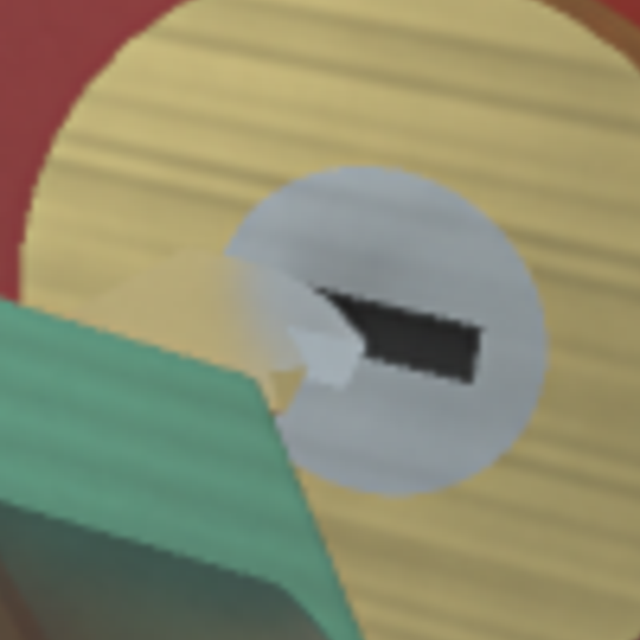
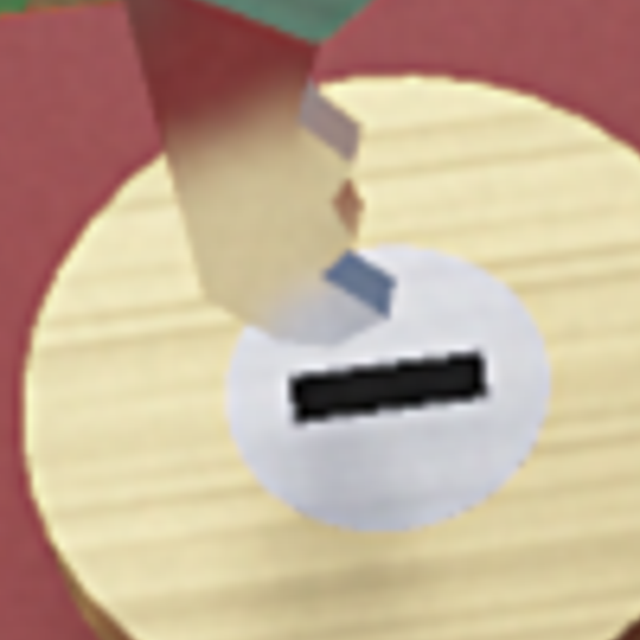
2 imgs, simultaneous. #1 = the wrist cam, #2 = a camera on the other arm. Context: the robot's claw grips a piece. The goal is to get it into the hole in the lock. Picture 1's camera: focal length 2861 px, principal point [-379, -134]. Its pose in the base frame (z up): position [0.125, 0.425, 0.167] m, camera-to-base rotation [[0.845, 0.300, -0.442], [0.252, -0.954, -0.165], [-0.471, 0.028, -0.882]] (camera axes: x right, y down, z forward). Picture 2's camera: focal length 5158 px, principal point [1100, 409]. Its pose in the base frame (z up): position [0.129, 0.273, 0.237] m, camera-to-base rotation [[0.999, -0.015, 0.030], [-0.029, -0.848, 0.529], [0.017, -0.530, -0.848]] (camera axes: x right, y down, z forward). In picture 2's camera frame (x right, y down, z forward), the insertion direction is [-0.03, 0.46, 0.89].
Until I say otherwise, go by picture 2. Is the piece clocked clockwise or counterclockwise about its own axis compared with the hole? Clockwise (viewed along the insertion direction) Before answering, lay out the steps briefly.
Across its leading end, its midline runs from [282, 322] to [337, 328]
Matched to the hole, that would run from [281, 329] to [338, 321]
So it's rolled about 16° clockwise
=> clockwise
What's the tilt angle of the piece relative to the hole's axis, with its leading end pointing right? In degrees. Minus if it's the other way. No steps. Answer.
0
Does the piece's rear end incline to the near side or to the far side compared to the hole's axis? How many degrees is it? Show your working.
If it were straight, the piece would be seen about 29° from end-on
It's seen about 32° from end-on
Its rear end leans 32 - 29 = 3° to the far side, so its leading end points to the near side
=> 3° to the far side
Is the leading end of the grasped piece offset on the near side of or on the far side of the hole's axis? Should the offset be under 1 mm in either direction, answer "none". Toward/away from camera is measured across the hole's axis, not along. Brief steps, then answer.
Picture 2: leading end at [310, 325], hole at [388, 387]
Picture 1: leading end at [287, 302], hole at [375, 330]
Let g be the gap along the axis, d the offset away from picture 2's camera, and s the offset to the right in picture 2
s ≈ -2.7 mm
In picture 2 it looks 3.3 mm out along the axis: 0.48 g + 0.88 d + 0.01 s = 3.3
In picture 1 it looks 1.7 mm out along the axis: 0.35 g - 0.73 d - 0.58 s = 1.7
Solving: g = 3.9 mm, d = 1.7 mm
=> far side
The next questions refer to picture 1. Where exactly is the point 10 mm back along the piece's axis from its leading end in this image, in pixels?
[214, 352]
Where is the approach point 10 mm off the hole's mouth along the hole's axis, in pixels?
[311, 393]
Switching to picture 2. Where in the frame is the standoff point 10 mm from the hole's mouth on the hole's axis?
[366, 276]
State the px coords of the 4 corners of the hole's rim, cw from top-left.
[286, 375], [483, 349], [490, 400], [292, 426]
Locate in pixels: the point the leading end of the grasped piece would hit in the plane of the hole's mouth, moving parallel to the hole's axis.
[319, 366]
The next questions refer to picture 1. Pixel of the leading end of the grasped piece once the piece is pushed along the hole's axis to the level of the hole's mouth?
[312, 281]
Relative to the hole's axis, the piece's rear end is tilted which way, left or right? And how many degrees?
0°
